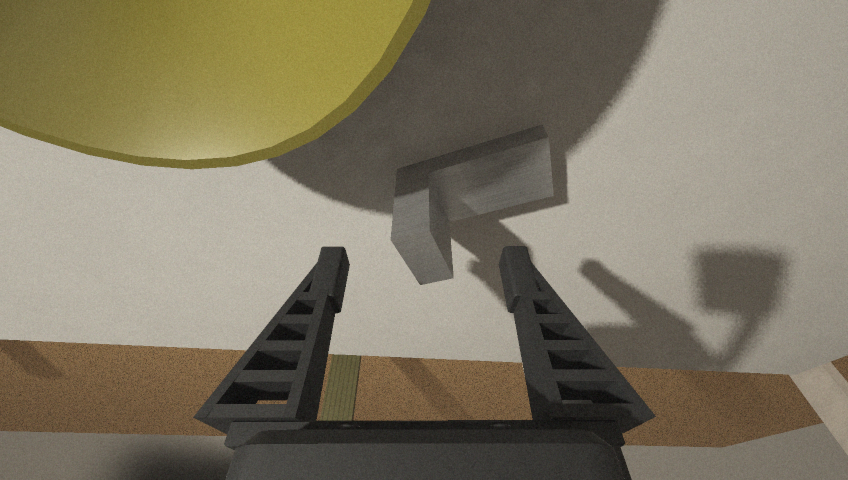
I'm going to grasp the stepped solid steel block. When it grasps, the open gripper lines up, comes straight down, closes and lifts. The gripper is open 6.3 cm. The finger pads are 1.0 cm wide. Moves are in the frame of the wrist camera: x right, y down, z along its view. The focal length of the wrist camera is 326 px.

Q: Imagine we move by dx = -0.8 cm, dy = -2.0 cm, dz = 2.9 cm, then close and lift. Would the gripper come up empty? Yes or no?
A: No

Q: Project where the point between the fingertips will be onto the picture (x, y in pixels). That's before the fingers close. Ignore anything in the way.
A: (407, 212)

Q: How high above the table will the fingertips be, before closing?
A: 1.8 cm

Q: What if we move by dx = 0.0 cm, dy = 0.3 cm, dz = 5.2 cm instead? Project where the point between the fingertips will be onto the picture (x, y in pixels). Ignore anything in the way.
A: (424, 256)

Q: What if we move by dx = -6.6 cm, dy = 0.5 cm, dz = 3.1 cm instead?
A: (292, 263)

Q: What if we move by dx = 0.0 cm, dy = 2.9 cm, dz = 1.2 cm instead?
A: (424, 319)

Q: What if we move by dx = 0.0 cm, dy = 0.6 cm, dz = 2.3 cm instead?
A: (424, 265)

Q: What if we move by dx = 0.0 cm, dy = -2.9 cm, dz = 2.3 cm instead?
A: (424, 193)

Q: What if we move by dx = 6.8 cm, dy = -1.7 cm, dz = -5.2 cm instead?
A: (689, 200)
